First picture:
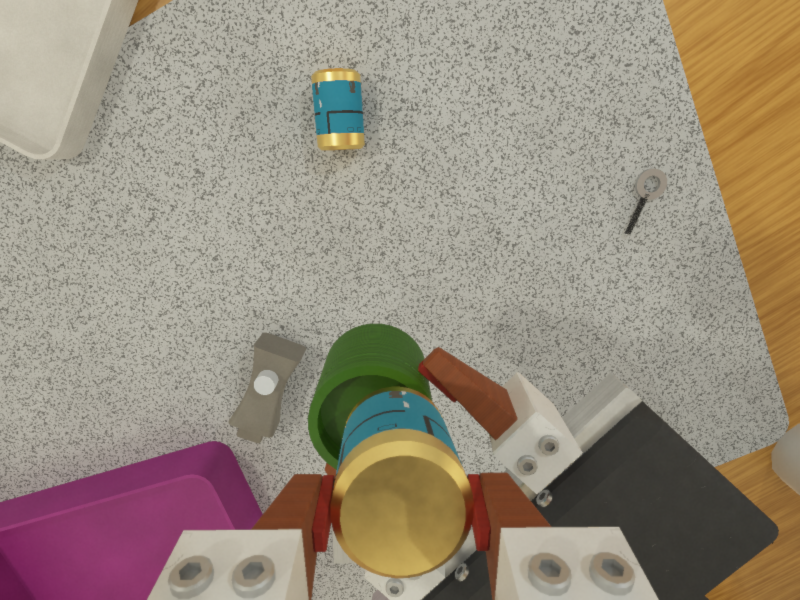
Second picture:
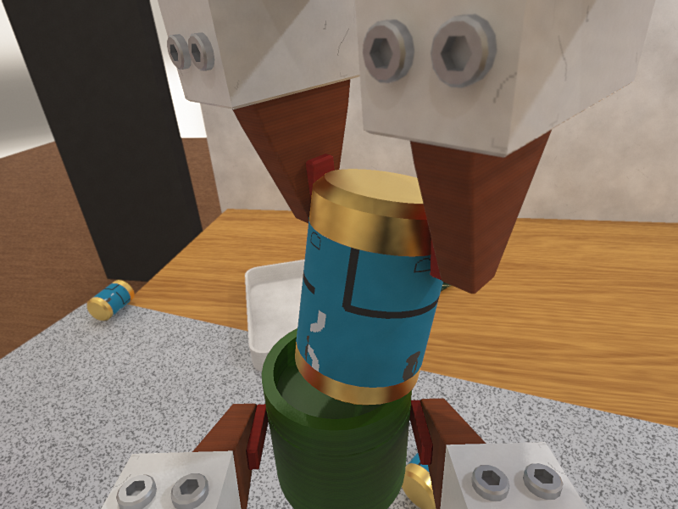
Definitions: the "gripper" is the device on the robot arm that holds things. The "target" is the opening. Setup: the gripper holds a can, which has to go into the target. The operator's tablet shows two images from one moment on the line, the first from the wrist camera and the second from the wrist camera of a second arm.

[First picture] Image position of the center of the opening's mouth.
[371, 424]

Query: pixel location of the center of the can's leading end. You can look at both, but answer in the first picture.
[394, 433]

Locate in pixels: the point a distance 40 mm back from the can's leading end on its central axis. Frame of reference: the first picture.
[402, 511]

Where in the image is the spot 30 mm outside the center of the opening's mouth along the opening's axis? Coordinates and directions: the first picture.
[366, 495]

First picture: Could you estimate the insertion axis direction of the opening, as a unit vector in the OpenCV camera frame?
[-0.02, -0.27, 0.96]

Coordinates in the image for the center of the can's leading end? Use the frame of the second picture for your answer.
[355, 366]

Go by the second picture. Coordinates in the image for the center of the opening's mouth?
[337, 365]

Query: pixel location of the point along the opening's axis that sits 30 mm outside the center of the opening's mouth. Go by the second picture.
[332, 256]

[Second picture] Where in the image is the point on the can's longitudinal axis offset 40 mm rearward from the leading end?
[386, 192]

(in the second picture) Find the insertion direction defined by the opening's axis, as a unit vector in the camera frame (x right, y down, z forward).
[0.03, 0.87, 0.49]

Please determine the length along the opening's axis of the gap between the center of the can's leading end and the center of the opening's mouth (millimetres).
4.6 mm

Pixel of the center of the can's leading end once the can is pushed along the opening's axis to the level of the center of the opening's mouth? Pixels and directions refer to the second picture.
[355, 380]

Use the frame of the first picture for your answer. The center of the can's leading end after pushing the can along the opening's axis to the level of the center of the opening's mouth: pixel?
[394, 425]

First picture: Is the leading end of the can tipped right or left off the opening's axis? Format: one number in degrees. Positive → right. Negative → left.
-1

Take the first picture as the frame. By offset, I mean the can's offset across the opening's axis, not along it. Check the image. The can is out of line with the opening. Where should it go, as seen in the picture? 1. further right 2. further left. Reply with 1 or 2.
2

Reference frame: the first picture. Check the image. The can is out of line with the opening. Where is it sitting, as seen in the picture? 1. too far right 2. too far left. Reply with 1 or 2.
1

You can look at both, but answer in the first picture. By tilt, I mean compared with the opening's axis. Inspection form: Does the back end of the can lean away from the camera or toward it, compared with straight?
The back end leans 11° toward the camera.

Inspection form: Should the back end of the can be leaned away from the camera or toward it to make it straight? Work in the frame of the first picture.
The back end should be leaned 11° away from the camera.

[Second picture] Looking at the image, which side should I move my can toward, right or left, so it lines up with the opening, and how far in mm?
Left, 4.3 mm

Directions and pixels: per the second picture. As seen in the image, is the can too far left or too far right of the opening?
Too far right
